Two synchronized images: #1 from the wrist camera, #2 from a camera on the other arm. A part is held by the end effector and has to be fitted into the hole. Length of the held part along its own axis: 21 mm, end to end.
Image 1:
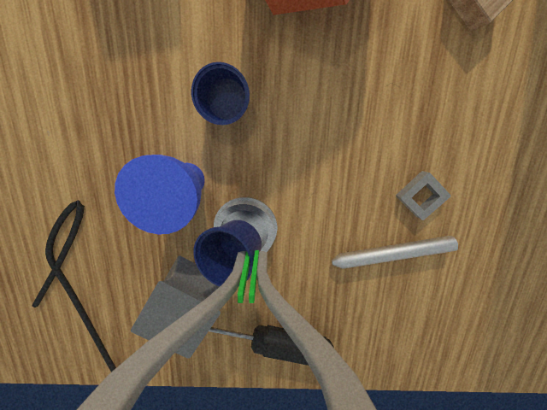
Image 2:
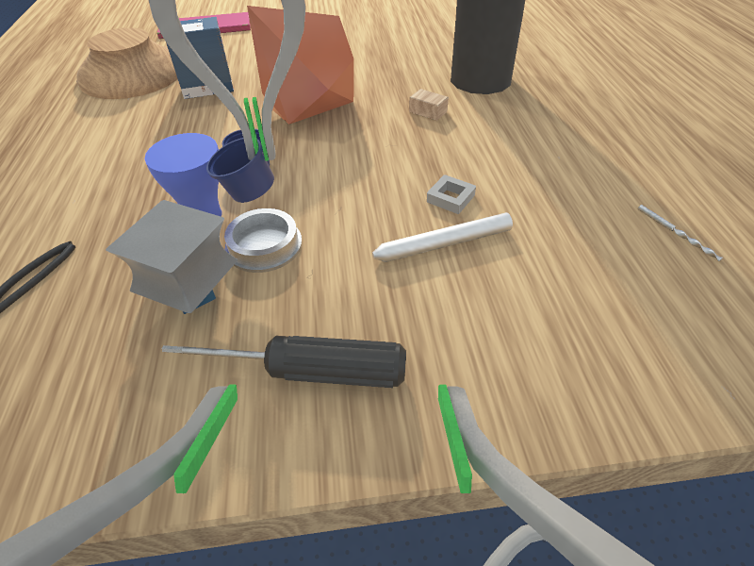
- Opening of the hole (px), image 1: (243, 233)
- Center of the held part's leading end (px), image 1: (240, 241)
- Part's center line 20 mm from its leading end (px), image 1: (222, 258)
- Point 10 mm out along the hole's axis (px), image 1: (242, 239)
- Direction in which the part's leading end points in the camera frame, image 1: [0.29, -0.25, 0.92]
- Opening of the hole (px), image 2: (260, 230)
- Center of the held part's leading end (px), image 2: (253, 186)
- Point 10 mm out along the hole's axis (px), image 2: (257, 217)
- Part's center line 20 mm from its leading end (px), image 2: (234, 157)
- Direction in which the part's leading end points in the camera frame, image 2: [0.31, 0.61, 0.73]
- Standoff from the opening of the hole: 26.9 mm
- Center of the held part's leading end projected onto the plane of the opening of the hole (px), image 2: (262, 223)
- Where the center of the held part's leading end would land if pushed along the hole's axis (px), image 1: (245, 224)
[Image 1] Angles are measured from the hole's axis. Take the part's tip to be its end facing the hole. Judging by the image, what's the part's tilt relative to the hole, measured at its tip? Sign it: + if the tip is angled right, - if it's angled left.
16°
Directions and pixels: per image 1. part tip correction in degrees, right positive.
-16
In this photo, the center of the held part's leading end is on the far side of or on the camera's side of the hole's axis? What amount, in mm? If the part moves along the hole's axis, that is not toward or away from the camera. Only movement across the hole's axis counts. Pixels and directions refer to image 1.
Camera's side, 6.7 mm
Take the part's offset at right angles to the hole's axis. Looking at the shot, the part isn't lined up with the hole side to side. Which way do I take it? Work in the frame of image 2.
Left
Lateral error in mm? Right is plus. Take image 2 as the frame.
2.1 mm
